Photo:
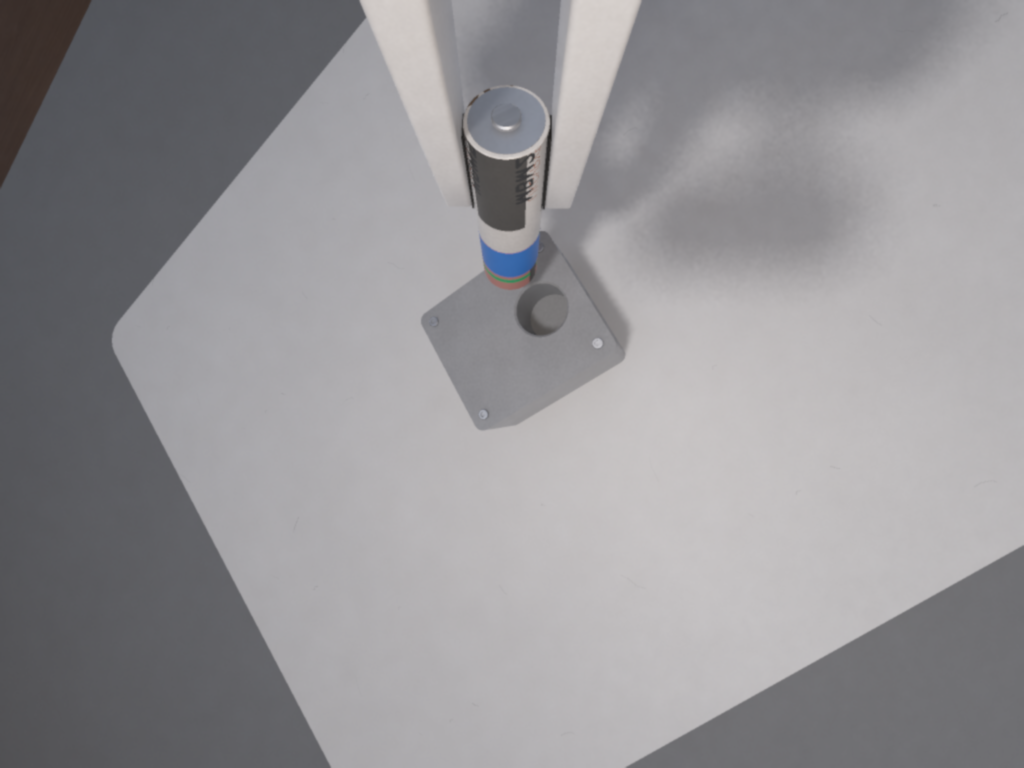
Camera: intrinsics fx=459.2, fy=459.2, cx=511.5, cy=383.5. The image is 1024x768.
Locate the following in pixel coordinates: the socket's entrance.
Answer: (540, 309)
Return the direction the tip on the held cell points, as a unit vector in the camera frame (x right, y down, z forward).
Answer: [0.01, 0.22, 0.98]
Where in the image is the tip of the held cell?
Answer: (510, 265)
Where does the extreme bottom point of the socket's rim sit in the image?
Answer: (540, 335)
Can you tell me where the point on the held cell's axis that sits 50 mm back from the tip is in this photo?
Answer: (507, 168)
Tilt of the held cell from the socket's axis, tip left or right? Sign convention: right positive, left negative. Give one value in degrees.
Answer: -17.9
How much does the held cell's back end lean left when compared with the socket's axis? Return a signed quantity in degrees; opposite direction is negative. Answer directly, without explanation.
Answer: -17.9
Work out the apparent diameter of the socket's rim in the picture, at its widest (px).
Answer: 53 px
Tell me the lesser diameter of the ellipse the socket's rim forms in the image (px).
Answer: 50 px
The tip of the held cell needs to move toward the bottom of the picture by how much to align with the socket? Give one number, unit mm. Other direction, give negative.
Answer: 13
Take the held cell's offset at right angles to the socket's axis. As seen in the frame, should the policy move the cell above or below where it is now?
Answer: Below
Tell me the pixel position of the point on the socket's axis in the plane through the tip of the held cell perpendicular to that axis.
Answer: (531, 302)
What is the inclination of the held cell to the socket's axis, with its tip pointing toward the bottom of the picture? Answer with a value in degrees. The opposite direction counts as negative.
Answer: 10.5
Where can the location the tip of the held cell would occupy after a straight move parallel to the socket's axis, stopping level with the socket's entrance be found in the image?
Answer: (521, 275)
